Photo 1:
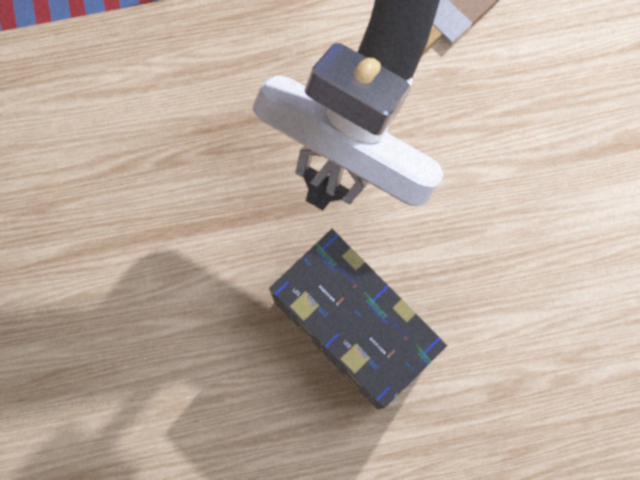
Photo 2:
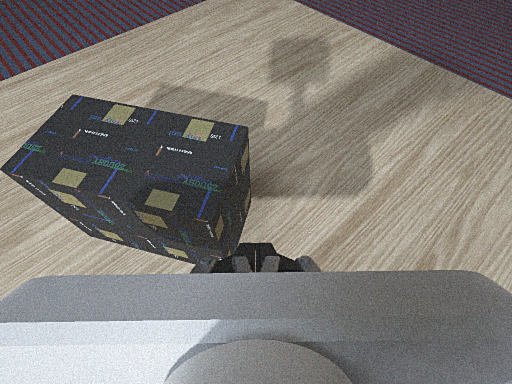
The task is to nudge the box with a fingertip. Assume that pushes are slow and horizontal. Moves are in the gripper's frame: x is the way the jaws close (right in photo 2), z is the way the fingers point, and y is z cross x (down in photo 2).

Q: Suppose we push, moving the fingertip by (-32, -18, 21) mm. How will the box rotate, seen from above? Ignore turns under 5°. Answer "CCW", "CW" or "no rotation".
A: no rotation

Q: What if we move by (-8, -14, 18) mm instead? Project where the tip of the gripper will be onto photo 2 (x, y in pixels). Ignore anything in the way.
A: (240, 213)

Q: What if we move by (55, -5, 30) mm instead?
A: (343, 218)
